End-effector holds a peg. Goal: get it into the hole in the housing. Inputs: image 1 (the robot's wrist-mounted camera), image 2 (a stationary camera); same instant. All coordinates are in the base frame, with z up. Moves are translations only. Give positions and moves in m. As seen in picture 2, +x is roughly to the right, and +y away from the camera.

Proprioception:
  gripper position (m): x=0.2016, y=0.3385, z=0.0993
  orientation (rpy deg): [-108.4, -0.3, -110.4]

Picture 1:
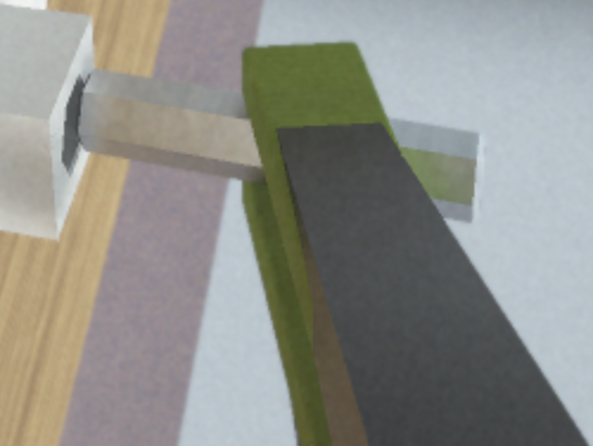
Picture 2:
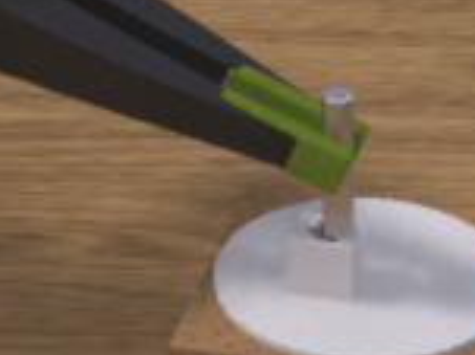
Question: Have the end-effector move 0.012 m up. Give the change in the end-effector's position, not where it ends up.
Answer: x=0.0000, y=0.0000, z=0.0120
